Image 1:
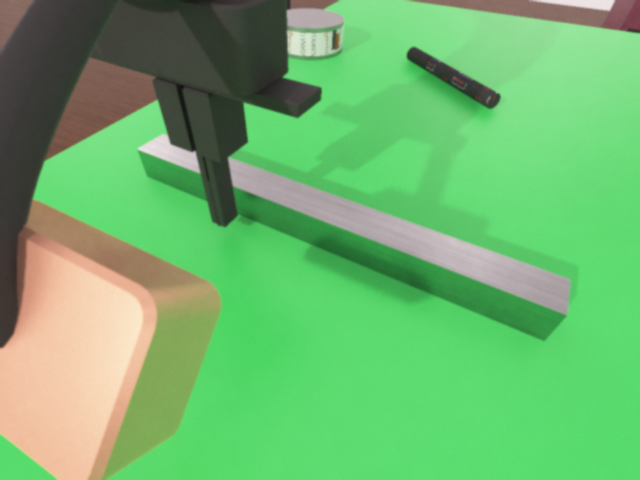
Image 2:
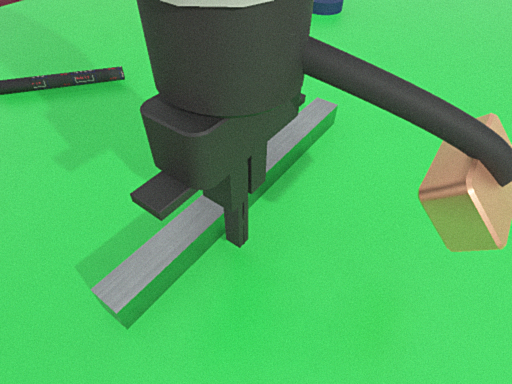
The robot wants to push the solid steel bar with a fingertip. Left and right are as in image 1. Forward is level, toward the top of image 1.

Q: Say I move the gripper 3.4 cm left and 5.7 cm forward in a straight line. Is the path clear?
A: No.
